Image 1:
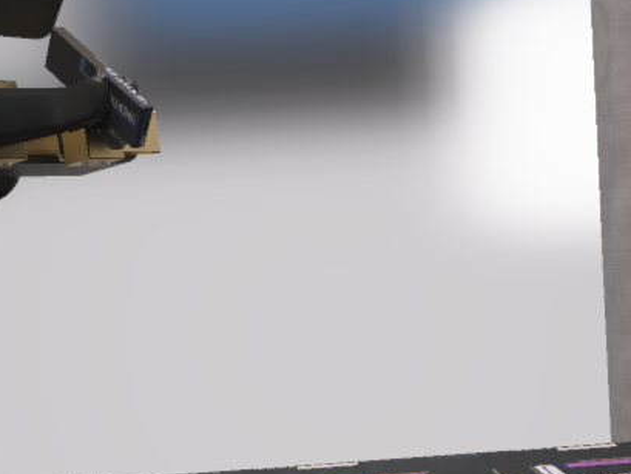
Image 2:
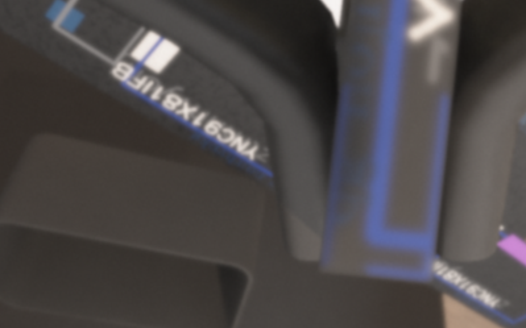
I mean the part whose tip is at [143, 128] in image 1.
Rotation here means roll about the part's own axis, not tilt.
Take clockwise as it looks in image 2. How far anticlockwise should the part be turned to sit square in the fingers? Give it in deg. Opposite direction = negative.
6

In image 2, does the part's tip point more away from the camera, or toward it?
Away

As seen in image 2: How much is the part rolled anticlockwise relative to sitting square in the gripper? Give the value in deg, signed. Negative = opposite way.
-6

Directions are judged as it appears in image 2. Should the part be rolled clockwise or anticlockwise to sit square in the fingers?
Anticlockwise
